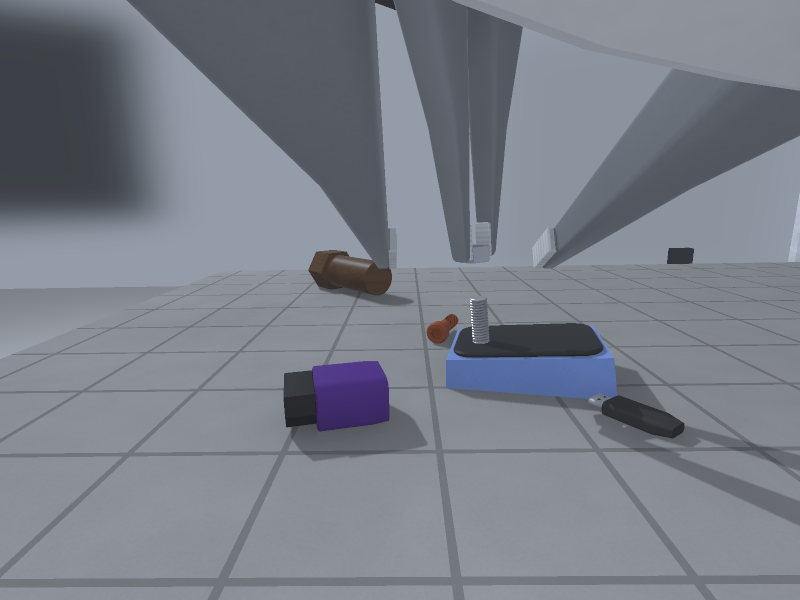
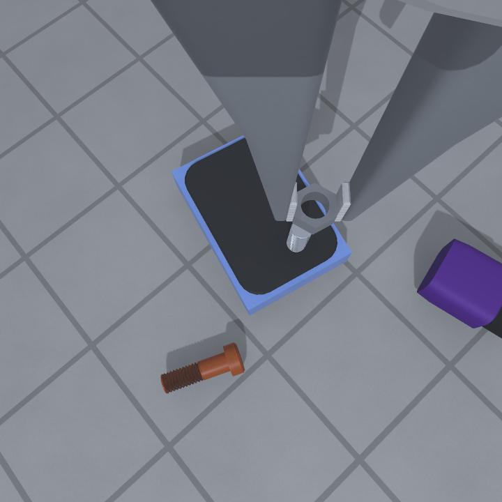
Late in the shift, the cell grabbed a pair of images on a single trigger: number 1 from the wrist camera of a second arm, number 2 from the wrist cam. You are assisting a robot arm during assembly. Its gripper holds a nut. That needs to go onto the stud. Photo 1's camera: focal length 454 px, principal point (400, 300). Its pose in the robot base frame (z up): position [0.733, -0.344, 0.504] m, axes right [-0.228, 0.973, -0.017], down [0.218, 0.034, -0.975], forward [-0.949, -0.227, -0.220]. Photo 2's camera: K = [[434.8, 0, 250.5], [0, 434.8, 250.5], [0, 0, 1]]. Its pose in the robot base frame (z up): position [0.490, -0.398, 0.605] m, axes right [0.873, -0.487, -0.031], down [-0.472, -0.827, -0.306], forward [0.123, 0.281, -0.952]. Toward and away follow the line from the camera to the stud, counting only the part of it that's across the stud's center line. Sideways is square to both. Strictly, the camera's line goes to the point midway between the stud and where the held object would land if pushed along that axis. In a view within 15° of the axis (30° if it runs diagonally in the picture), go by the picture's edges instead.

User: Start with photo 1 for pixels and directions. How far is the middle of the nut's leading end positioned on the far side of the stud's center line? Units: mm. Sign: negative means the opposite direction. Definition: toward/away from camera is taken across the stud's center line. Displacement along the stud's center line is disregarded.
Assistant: -0.8
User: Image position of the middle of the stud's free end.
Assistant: (478, 297)
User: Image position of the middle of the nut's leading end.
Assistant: (474, 261)
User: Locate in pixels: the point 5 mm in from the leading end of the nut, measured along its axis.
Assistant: (474, 250)
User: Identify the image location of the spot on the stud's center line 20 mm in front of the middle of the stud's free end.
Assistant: (475, 253)
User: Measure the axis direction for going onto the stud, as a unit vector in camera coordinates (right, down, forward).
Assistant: [0.09, 0.97, 0.20]
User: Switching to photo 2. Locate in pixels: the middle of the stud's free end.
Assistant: (302, 228)
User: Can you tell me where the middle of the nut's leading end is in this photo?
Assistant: (312, 212)
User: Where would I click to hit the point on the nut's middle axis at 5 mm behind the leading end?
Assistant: (314, 207)
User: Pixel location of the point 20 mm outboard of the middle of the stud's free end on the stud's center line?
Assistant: (310, 209)
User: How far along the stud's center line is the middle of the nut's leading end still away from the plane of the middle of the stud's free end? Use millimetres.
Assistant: 16.8 mm
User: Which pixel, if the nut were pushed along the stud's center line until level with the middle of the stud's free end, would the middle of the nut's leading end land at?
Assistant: (305, 228)
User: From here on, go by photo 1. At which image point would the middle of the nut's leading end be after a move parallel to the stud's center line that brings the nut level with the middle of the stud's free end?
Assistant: (477, 298)
